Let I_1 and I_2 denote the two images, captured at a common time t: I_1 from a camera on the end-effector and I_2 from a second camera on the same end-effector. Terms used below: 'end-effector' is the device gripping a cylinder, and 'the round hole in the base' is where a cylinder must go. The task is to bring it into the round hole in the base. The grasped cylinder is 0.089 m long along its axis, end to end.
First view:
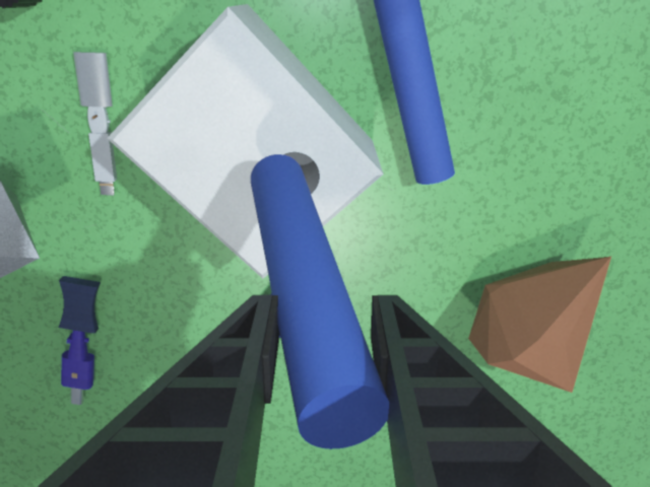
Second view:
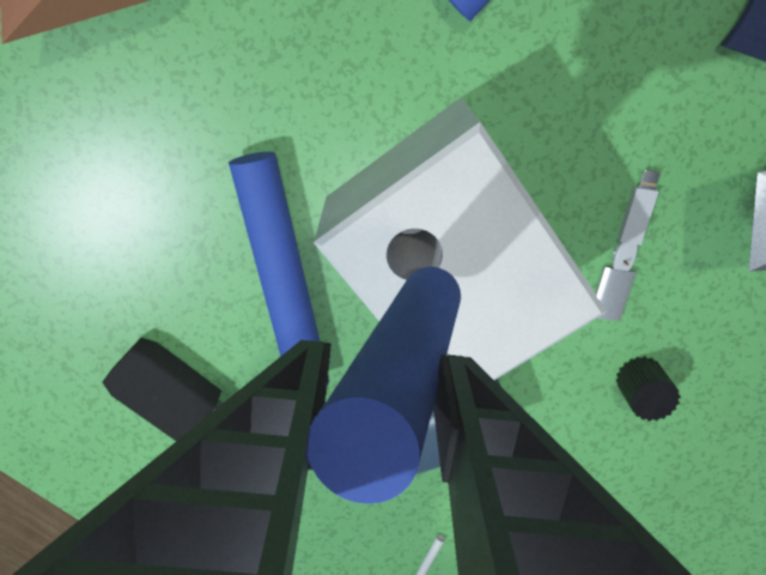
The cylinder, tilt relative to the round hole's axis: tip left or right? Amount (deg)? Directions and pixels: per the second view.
Right, 8 deg
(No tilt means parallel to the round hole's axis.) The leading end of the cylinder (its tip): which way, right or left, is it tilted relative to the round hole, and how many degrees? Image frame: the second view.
Right, 8°
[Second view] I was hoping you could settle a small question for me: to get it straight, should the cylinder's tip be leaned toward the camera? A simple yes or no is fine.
Yes
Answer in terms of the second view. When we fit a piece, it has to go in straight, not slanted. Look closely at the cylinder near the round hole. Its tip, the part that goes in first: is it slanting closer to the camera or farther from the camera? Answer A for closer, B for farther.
B
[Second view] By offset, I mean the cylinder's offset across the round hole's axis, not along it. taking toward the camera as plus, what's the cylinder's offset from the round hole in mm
-5.5 mm
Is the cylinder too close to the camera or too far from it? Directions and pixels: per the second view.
Too far
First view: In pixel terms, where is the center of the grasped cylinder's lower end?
[276, 178]
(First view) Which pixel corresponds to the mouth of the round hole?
[295, 176]
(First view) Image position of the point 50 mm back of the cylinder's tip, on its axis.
[305, 278]
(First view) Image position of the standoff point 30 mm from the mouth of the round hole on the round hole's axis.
[289, 208]
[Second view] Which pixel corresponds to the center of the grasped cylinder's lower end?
[431, 295]
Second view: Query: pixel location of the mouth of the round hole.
[414, 255]
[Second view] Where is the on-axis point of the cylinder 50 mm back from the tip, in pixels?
[404, 357]
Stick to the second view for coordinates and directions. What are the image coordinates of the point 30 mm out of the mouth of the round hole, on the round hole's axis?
[419, 299]
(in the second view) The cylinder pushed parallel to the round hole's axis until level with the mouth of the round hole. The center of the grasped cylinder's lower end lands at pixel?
[427, 271]
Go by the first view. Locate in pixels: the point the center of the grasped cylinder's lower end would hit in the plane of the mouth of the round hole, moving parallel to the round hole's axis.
[280, 162]
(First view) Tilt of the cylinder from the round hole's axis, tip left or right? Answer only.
Left
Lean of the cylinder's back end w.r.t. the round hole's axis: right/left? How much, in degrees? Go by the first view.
Right, 13 deg
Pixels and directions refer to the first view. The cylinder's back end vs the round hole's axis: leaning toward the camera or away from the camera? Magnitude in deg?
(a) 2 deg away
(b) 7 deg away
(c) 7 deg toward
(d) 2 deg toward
b
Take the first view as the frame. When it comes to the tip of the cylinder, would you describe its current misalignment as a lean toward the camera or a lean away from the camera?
Toward
